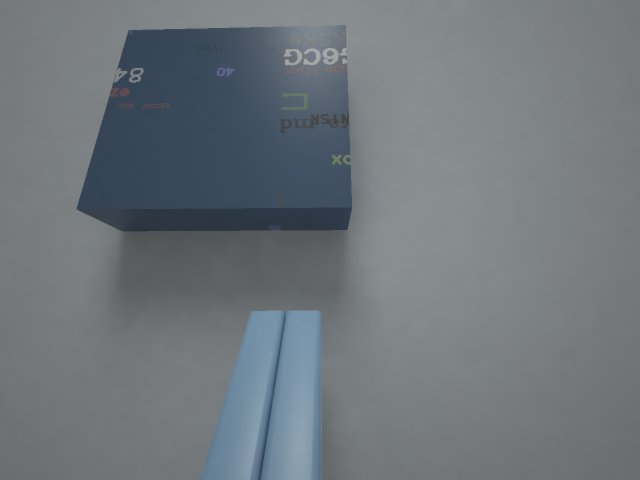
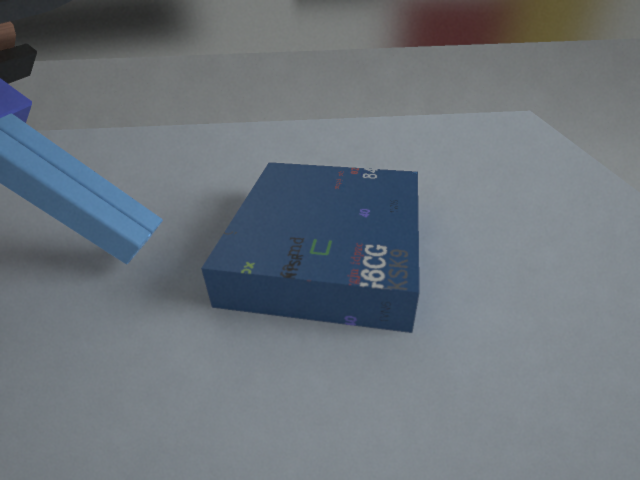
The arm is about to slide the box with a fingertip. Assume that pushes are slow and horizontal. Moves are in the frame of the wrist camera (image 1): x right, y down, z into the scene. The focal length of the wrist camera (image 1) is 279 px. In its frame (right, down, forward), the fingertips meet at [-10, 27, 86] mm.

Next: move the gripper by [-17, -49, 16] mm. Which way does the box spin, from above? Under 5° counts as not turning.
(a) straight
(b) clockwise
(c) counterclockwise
a
